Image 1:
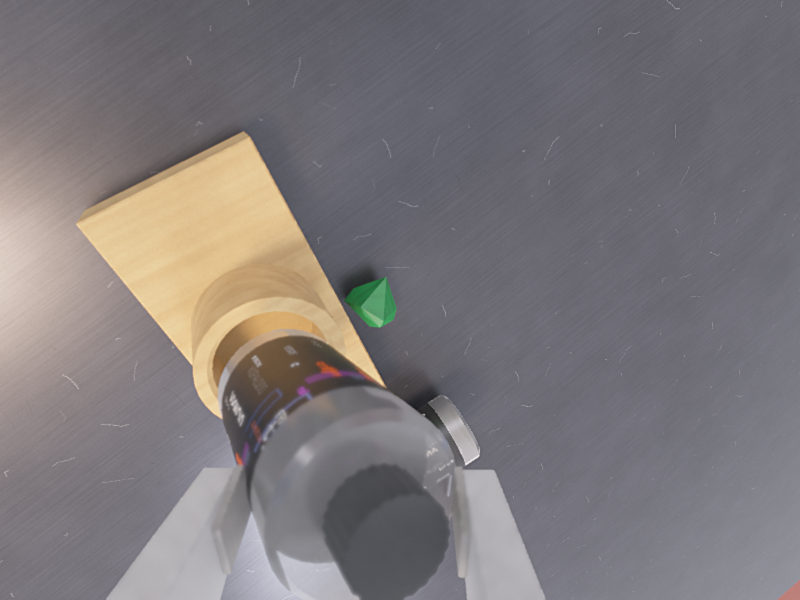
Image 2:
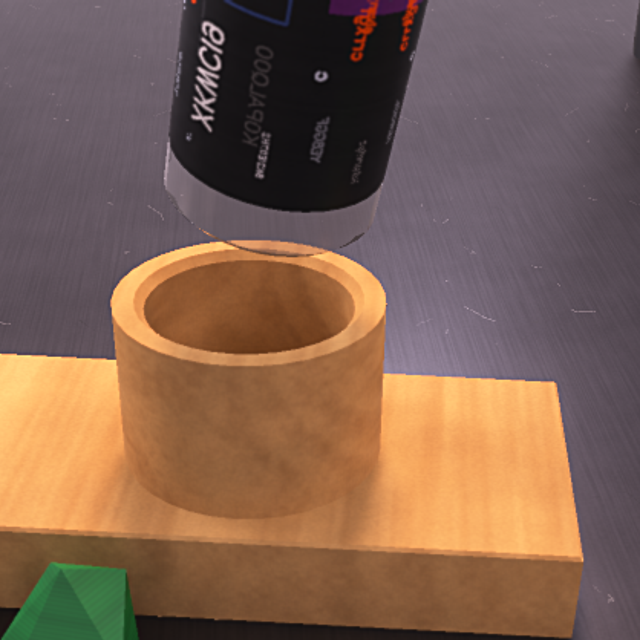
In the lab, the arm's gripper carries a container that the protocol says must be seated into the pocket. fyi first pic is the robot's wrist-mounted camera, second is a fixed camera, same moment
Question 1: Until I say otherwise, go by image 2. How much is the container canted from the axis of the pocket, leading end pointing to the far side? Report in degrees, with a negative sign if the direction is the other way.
11

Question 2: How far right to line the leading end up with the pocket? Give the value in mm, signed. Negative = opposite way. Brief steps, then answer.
Leading end at [270, 199], pocket at [249, 297]
Gap along the axis ≈ 23.5 mm
Pushed straight in, it lands at [271, 301]
Its miss has a component of 21.5 px right
Scale that way ≈ 4.67 px/mm
Offset = 21.5 / 4.67 = 4.6 mm
So: -4.6

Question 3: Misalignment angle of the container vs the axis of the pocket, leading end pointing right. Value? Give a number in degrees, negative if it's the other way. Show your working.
Leading end at [270, 199]
30 mm back along its center line: [293, 65]
If it were straight, that would be at [268, 52]
The difference has a component of 25.0 px right
At about 5.28 px/mm, that's 25.0 / 5.28 = 4.7 mm
Its rear end leans asin(4.7 / 30) = 9° that way, so its leading end points left
So: -9
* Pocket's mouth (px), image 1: [274, 365]
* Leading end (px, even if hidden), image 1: [282, 388]
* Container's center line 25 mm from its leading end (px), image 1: [302, 415]
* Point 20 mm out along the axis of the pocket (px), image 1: [283, 394]
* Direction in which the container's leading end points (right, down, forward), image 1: [-0.44, -0.16, 0.88]
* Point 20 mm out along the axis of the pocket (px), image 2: [247, 211]
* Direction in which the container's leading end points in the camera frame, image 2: [-0.21, 0.72, 0.66]
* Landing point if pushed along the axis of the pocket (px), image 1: [271, 355]

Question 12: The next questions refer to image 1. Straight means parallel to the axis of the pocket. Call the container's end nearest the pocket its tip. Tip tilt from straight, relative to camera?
12° away from the camera.

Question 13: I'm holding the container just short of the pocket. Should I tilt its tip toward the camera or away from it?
Toward the camera.
